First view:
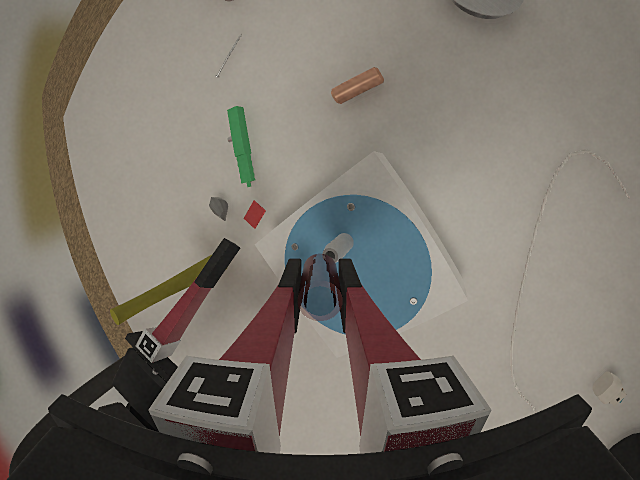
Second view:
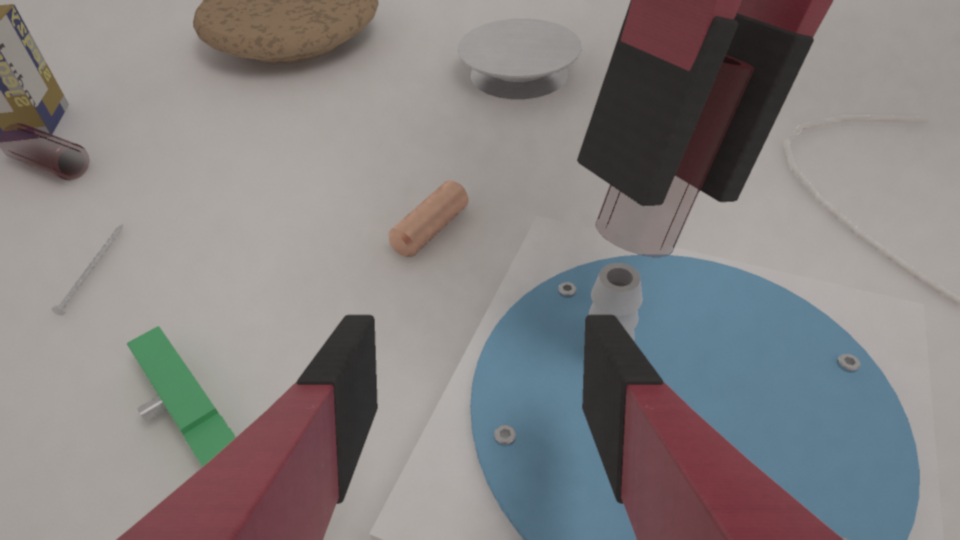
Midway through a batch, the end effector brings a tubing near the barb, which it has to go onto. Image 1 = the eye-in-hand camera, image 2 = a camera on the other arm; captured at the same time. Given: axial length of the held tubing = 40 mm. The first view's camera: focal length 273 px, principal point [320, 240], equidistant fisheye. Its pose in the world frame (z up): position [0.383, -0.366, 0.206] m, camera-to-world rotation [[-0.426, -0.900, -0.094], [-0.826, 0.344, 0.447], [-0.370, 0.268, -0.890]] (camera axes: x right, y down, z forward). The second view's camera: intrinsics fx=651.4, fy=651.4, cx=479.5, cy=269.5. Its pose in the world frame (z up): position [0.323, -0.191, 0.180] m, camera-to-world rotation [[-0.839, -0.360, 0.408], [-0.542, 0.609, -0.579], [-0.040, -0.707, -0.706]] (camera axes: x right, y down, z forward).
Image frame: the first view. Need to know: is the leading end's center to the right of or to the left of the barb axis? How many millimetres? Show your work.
Leading end at [320, 269], barb at [330, 256]
Gap along the axis ≈ 14.8 mm
Pushed straight on, it lands at [329, 260]
Its miss has a component of 0.5 px to the left
Scale that way ≈ 1.66 px/mm
Offset = 0.5 / 1.66 = 0.3 mm
Answer: 0.3 mm left

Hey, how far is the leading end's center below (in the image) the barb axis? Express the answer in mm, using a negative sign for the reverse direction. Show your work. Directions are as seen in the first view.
Leading end at [320, 269], barb at [330, 256]
Gap along the axis ≈ 14.8 mm
Pushed straight on, it lands at [329, 260]
Its miss has a component of 4.2 px toward the bottom of the picture
Scale that way ≈ 1.63 px/mm
Offset = 4.2 / 1.63 = 2.6 mm
Answer: +2.6

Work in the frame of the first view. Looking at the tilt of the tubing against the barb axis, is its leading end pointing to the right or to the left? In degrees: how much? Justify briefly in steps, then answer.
Leading end at [320, 269]
30 mm back along its center line: [320, 291]
If it were straight, that would be at [294, 294]
The difference has a component of 24.0 px to the right
At about 2.17 px/mm, that's 24.0 / 2.17 = 11.1 mm
Its rear end leans asin(11.1 / 30) = 22° that way, so its leading end points to the left
Answer: 22° left

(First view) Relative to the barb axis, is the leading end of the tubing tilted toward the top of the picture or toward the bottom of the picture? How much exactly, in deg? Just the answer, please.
5° down
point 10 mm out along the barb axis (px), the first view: [323, 262]
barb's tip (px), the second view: [619, 277]
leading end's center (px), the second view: [633, 237]
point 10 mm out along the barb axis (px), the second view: [624, 246]
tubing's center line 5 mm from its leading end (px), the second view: [641, 216]
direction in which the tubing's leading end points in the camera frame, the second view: [-0.24, 0.84, 0.48]
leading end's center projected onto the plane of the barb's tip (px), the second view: [625, 284]

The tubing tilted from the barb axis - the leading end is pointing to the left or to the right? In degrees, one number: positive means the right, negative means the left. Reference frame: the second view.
-12

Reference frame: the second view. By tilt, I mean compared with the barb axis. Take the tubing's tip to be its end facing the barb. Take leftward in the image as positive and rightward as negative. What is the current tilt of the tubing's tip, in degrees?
12°
